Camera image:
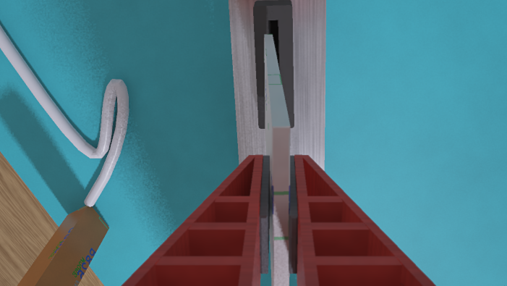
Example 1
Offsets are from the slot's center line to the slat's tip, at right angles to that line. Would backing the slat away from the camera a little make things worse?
Yes
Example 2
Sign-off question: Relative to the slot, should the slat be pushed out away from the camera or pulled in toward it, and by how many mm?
In toward the camera, 3.2 mm
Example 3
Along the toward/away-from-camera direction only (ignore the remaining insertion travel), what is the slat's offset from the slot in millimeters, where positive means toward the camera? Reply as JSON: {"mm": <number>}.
{"mm": -3.2}
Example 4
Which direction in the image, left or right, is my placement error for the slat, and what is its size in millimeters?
Left, 2.0 mm
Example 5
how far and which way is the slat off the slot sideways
2.0 mm left
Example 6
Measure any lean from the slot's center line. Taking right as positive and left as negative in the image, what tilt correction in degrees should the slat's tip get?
2°
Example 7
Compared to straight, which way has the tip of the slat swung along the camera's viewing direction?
Away from the camera
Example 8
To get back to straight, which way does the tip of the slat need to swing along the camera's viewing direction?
Toward the camera
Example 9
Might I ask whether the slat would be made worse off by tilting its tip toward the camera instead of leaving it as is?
No
